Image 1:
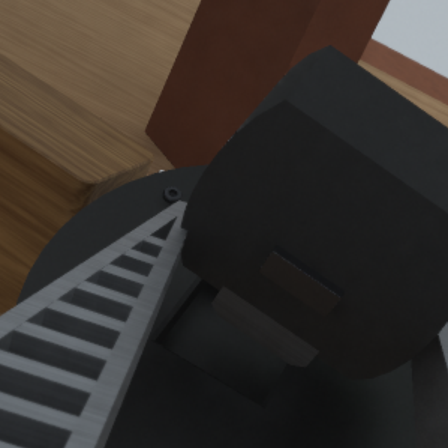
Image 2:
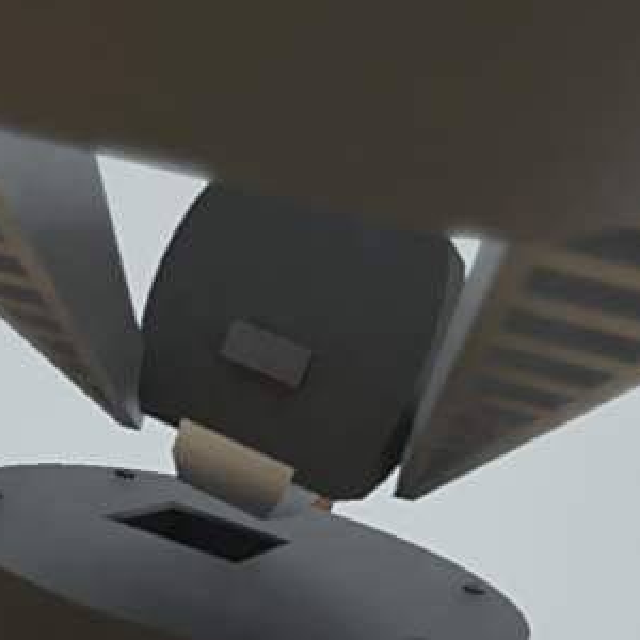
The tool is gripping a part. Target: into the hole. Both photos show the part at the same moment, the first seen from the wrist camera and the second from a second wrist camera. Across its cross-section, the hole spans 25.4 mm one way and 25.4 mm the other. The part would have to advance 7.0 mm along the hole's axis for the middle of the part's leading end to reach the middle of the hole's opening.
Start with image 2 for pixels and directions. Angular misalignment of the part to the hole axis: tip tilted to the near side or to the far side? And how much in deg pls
2° to the near side
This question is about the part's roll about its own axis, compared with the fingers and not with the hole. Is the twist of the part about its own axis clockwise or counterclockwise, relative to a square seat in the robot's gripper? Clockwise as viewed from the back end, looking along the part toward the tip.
clockwise
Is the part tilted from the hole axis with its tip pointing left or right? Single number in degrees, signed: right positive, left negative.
-9
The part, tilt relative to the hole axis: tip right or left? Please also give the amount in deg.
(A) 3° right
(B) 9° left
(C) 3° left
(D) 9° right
B
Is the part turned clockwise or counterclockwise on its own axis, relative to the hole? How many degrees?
2° counterclockwise
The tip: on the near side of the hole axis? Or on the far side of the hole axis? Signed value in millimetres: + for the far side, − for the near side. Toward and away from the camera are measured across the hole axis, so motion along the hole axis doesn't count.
0.4
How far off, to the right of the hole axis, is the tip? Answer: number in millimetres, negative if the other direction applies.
5.2
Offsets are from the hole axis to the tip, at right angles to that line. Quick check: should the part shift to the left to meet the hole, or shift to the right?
It should shift to the left.
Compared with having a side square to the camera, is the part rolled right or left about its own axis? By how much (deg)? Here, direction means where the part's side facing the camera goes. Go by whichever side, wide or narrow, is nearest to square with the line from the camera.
19° left
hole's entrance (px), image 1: [238, 327]
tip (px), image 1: [271, 312]
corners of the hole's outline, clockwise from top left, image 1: [216, 258], [315, 317], [262, 402], [155, 338]
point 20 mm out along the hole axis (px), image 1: [262, 272]
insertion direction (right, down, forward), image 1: [-0.32, 0.62, 0.72]
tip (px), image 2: [236, 499]
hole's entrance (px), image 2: [201, 529]
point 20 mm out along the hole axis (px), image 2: [225, 425]
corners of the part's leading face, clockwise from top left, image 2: [177, 480], [214, 480], [292, 517], [262, 521]
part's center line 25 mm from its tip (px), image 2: [288, 372]
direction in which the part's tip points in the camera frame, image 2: [-0.38, 0.90, 0.20]
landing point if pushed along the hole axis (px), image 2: [228, 535]
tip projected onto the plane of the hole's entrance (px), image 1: [262, 330]
